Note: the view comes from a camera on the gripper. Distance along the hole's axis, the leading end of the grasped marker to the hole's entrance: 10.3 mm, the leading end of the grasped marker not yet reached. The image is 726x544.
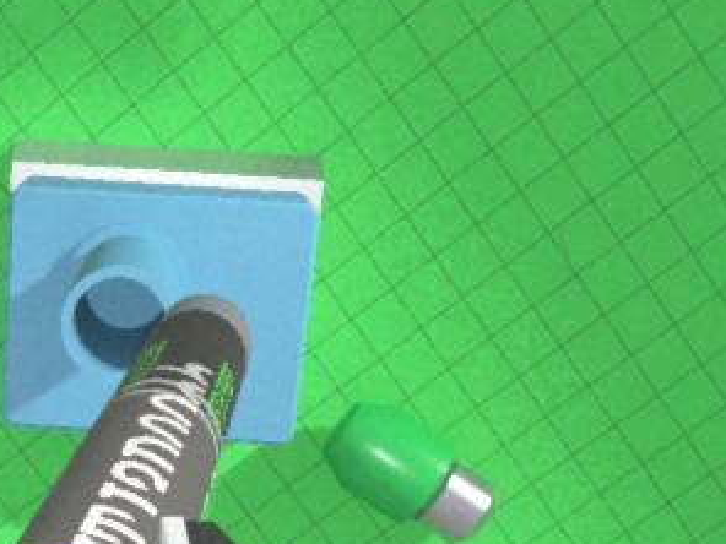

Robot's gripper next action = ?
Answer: Tilt the grasped marker's rear end 6 degrees to the right, pivoting on its leading end. Move the grasped marker 1.40 cm to the left. Then guide it straight in.
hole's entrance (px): (118, 325)
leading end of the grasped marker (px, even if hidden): (204, 341)
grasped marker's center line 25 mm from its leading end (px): (188, 376)
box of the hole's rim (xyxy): [71, 277, 166, 372]
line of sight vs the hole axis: 11 degrees
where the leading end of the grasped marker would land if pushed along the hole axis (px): (203, 329)
